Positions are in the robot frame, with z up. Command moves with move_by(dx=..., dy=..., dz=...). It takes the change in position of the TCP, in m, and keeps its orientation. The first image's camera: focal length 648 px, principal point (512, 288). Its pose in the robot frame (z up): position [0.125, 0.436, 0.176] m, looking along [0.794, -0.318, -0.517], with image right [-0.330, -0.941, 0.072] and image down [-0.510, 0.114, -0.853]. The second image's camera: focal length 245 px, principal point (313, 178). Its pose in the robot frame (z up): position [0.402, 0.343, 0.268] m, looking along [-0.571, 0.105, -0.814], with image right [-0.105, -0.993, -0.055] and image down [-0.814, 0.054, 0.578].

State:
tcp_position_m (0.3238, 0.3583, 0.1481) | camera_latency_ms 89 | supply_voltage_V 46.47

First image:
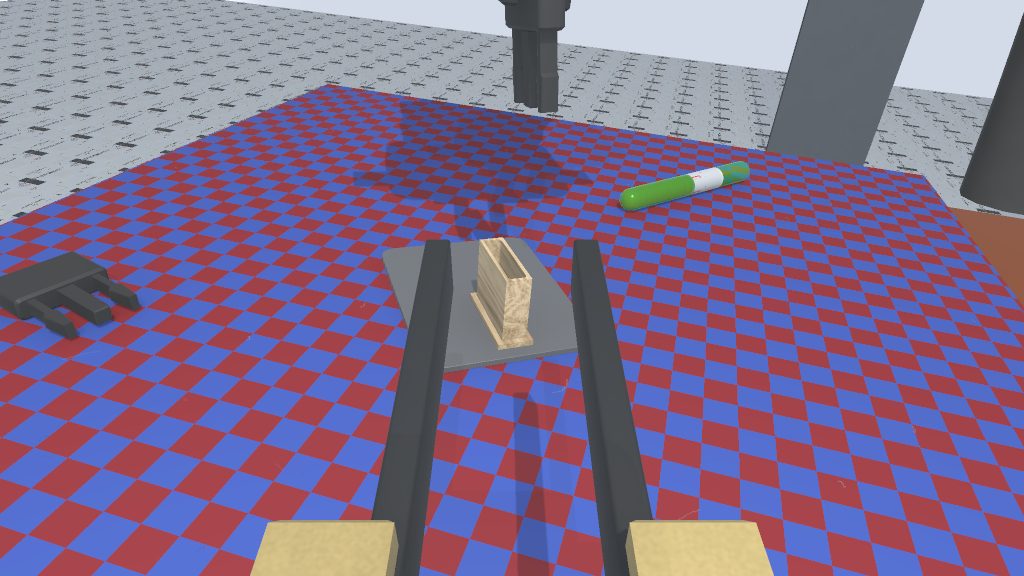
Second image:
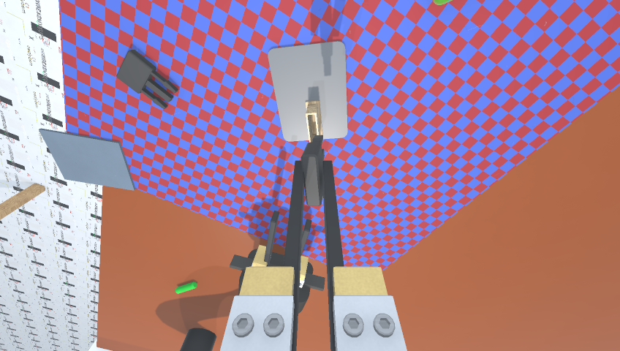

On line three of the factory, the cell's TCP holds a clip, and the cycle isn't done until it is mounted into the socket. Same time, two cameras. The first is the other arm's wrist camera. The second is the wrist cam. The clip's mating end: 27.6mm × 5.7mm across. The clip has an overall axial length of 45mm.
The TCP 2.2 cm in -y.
move_by(dx=0.0000, dy=-0.0220, dz=0.0000)
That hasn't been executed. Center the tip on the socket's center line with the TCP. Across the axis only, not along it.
move_by(dx=-0.0057, dy=0.0087, dz=0.0000)
